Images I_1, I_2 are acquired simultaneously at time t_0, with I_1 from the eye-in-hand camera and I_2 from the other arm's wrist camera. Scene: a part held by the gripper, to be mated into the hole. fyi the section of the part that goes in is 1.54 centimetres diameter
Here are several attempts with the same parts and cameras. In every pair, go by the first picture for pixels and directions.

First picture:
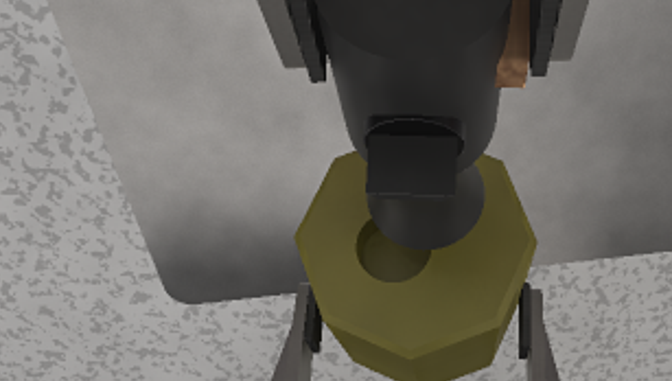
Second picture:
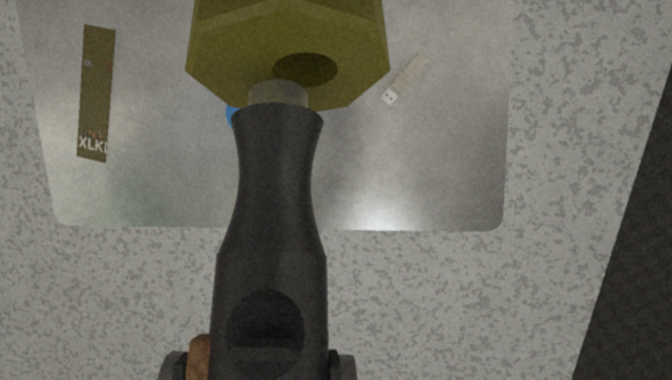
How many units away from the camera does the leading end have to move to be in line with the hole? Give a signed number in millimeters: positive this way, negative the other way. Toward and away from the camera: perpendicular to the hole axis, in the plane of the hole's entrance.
-6
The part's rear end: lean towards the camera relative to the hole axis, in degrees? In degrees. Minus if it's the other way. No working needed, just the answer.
0
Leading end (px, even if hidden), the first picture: x=426, y=210
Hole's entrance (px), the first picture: x=393, y=246
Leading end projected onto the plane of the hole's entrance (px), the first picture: x=427, y=214

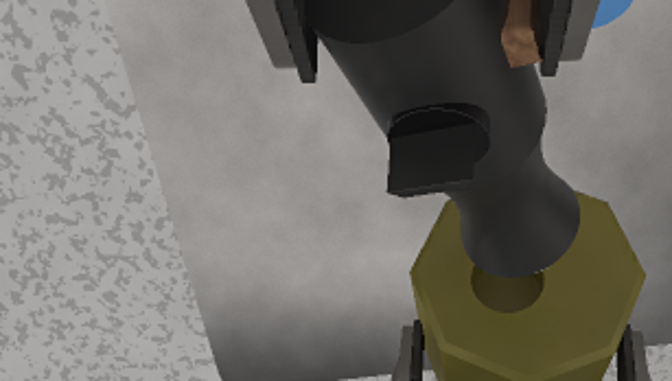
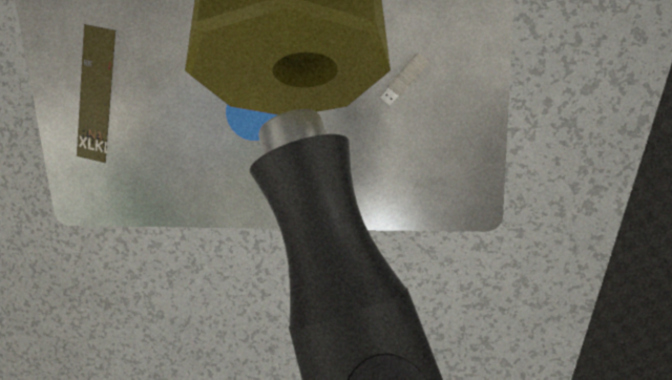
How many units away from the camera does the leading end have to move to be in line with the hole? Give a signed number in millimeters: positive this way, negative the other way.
-2
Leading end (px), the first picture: x=529, y=242
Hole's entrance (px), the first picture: x=507, y=279
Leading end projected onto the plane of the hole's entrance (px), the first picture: x=525, y=272

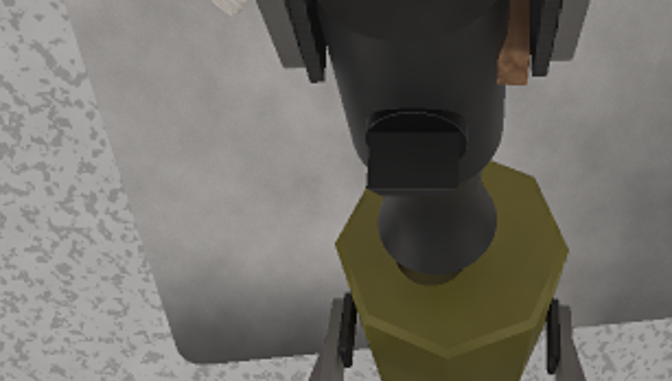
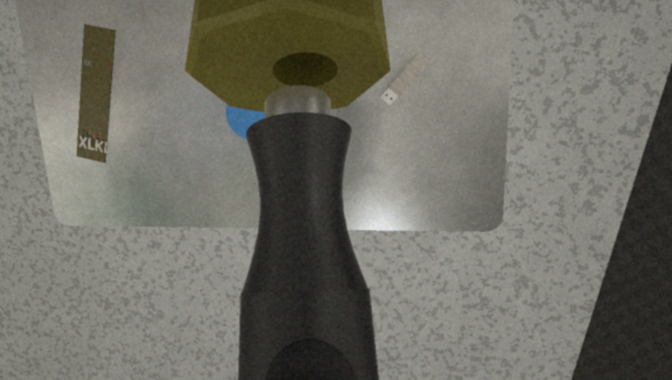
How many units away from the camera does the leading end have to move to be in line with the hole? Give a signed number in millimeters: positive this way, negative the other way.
2
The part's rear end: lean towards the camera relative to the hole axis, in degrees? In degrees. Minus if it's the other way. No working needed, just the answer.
0
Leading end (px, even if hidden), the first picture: x=439, y=239
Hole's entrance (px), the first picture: x=431, y=252
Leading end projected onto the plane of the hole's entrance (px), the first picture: x=439, y=258

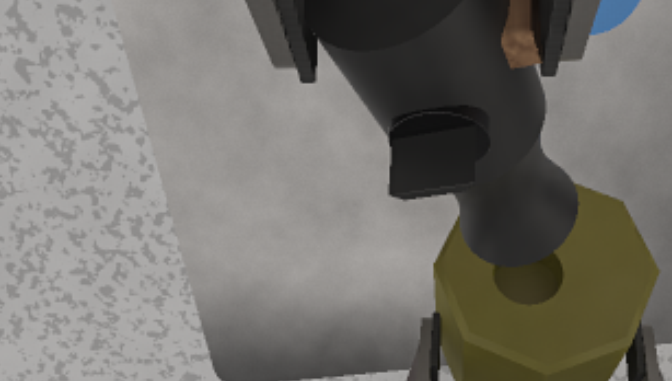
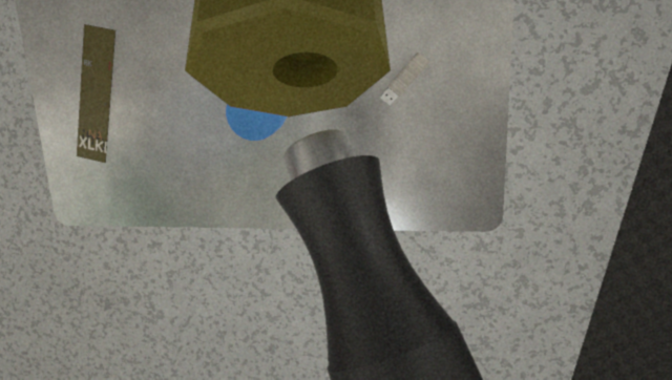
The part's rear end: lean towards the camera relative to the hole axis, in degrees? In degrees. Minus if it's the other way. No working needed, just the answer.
7
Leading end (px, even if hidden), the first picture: x=527, y=229
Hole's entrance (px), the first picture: x=528, y=272
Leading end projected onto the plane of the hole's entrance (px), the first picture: x=519, y=272

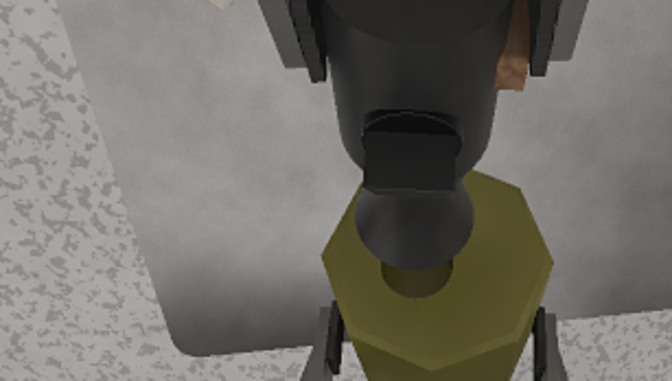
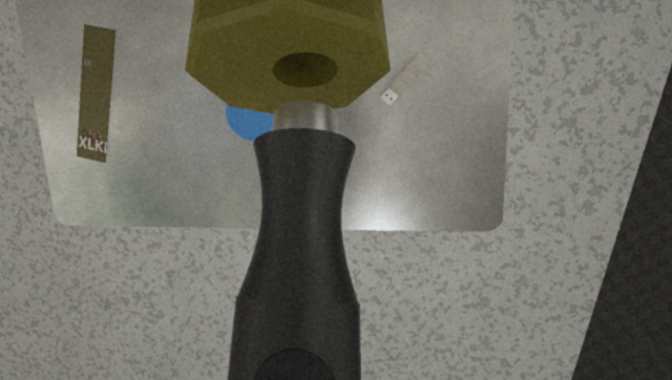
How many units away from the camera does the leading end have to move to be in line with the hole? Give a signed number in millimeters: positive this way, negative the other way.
-2
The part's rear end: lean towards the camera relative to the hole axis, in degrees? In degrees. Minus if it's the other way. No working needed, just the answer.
0
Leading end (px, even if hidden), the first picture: x=414, y=234
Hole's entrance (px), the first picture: x=416, y=264
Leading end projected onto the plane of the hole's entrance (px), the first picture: x=416, y=255

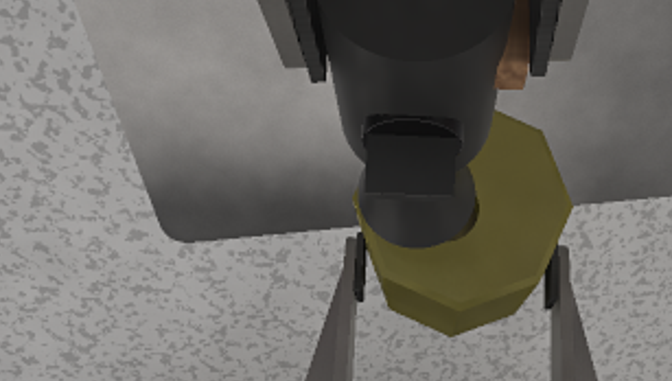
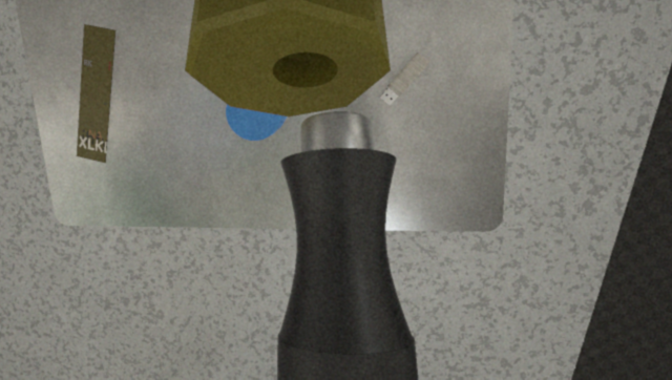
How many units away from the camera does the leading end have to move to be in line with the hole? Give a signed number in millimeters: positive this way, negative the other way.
6
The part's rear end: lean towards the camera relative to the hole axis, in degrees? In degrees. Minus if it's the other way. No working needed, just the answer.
-5
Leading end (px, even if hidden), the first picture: x=416, y=209
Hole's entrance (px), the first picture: x=444, y=208
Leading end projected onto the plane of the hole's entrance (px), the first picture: x=416, y=230
